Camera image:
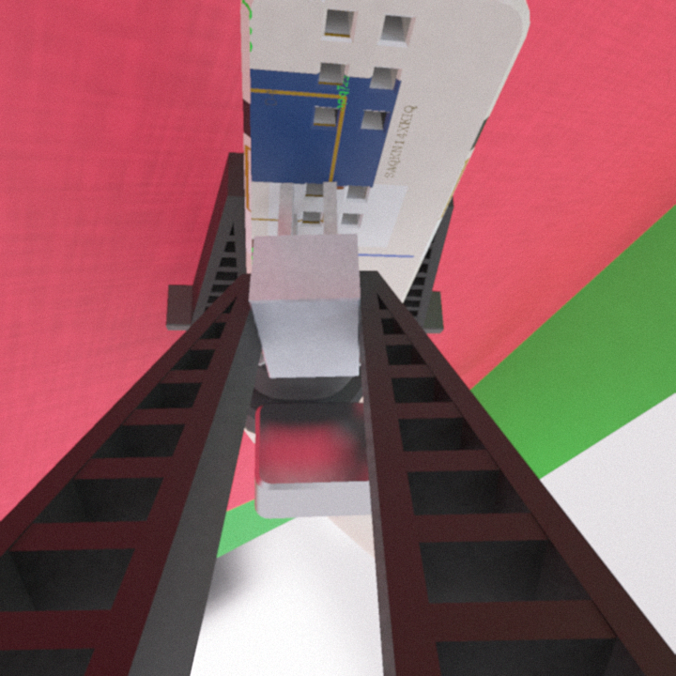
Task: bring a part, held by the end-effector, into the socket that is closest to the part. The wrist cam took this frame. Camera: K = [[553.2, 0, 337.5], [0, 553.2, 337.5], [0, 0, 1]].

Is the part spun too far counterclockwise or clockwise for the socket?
Counterclockwise
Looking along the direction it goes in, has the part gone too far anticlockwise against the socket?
Yes
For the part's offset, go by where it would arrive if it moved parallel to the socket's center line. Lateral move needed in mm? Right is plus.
4.0 mm
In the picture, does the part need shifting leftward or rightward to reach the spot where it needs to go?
It needs shifting rightward.
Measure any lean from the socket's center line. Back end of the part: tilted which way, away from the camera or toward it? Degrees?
Toward the camera, 5°
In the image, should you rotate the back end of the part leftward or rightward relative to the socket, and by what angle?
Rightward, 2°
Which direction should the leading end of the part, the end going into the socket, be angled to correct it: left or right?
left
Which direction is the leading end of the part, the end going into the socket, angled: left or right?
right
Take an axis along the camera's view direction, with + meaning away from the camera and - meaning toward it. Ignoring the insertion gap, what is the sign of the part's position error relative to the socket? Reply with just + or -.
-
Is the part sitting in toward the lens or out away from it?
in
